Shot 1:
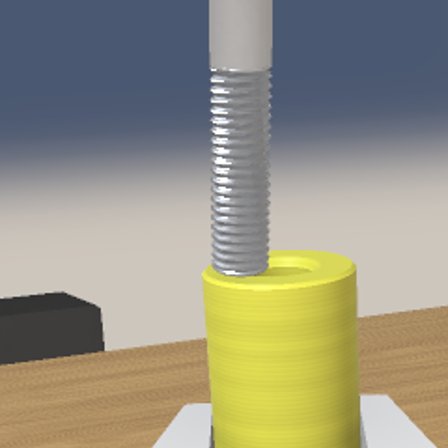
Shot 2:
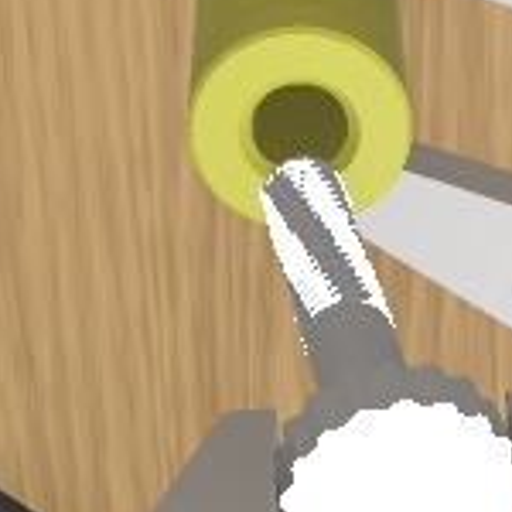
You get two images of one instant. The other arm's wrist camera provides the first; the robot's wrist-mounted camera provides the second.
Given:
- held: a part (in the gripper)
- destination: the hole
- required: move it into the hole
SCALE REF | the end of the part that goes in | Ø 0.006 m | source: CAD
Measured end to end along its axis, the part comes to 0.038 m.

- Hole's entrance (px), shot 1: (278, 266)
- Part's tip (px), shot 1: (240, 267)
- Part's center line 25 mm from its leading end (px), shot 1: (240, 9)
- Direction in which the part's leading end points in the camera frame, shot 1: [-0.01, 0.88, 0.48]
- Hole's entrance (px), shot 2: (299, 133)
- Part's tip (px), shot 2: (301, 190)
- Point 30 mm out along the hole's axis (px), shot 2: (302, 369)
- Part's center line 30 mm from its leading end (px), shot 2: (377, 425)
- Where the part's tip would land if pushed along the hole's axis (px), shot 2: (301, 186)
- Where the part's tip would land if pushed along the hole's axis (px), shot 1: (240, 272)

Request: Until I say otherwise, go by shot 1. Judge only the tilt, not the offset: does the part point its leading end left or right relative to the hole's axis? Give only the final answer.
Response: Left

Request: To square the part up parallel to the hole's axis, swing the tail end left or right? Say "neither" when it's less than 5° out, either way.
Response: neither

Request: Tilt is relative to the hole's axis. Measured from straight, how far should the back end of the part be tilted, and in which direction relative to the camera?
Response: 8°, away from the camera

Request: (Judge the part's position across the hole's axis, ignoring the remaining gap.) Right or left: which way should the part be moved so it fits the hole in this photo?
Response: right

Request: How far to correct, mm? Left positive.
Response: -3.9 mm

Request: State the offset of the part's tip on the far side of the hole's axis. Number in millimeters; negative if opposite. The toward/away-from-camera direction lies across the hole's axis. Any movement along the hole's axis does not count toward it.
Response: -1.7

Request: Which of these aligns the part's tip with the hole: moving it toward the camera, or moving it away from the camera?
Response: Away

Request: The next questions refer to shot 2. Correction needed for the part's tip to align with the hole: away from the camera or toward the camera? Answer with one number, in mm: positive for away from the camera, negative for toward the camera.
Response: -4.3

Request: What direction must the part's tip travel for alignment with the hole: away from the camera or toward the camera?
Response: Toward
